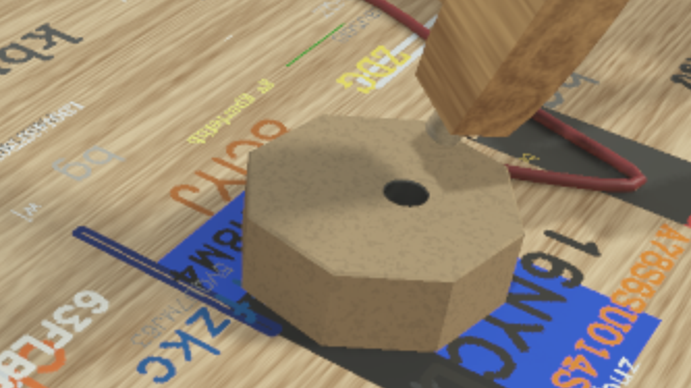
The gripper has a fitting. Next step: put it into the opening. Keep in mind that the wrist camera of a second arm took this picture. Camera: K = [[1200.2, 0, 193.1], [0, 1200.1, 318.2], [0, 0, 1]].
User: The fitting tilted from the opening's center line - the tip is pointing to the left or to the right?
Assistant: Left
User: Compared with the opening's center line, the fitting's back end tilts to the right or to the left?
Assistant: Right
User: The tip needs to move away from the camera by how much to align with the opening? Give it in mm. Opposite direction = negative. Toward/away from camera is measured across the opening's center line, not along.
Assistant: -6.9
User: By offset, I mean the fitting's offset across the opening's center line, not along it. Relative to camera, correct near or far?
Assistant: Near
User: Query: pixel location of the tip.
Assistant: (441, 133)
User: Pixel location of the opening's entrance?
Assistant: (406, 192)
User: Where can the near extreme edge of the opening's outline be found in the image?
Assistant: (403, 205)
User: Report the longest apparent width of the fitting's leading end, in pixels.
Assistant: 37 px
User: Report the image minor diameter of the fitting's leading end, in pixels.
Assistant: 20 px
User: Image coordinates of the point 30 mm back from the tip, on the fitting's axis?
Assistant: (513, 27)
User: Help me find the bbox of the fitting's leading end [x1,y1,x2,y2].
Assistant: [425, 120, 458, 146]
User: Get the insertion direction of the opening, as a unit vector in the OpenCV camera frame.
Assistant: [-0.04, 0.74, 0.67]
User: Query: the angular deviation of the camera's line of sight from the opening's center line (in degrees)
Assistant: 54.8 deg
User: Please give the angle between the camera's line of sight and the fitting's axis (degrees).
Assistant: 58.0 deg
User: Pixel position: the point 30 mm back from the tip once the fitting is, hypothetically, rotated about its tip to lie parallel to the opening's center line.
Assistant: (468, 10)
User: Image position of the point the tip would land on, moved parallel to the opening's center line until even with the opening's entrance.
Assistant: (431, 179)
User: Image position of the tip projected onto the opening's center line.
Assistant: (415, 146)
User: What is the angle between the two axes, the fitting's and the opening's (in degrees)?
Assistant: 18.7 deg
